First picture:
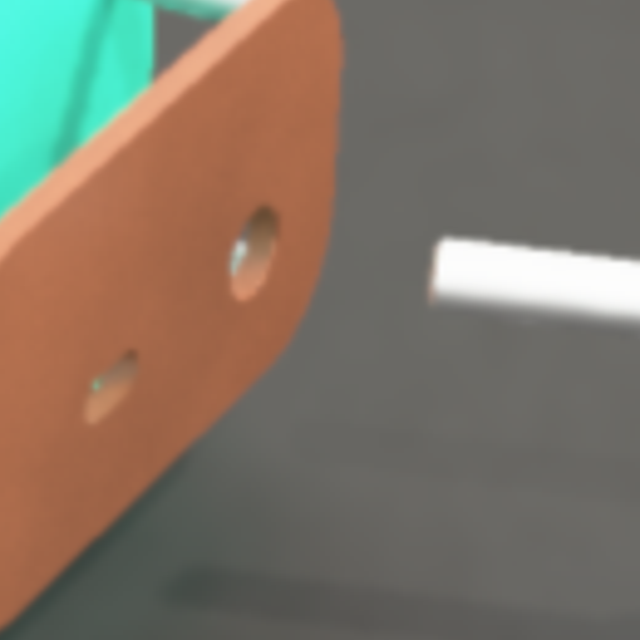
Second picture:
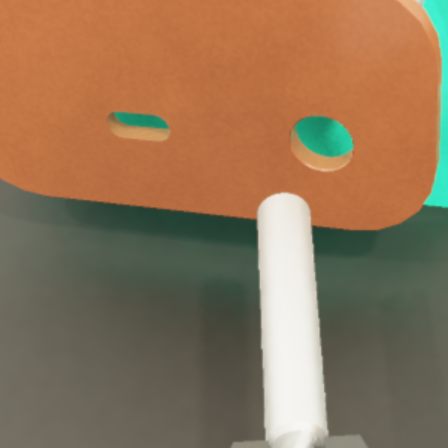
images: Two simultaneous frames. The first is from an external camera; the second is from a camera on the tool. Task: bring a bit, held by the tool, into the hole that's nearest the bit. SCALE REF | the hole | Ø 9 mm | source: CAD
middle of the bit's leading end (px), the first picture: [433, 275]
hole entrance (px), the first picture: [254, 251]
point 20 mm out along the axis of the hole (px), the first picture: [447, 308]
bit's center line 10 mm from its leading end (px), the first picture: [542, 288]
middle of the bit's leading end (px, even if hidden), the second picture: [283, 210]
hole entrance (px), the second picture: [321, 143]
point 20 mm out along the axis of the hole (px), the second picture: [284, 238]
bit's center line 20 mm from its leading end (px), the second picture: [290, 321]
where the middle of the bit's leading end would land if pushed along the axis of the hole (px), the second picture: [318, 124]
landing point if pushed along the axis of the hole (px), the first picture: [255, 222]
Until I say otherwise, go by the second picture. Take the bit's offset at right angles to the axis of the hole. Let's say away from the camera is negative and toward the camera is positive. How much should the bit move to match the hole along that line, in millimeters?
-3 mm
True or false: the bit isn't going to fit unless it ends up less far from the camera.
False
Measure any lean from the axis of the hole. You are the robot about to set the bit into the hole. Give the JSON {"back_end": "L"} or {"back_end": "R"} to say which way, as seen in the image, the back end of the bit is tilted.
{"back_end": "R"}
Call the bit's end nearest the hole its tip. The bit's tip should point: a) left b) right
b
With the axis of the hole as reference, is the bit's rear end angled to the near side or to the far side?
near side
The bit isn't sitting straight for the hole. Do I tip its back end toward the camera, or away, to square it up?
Away
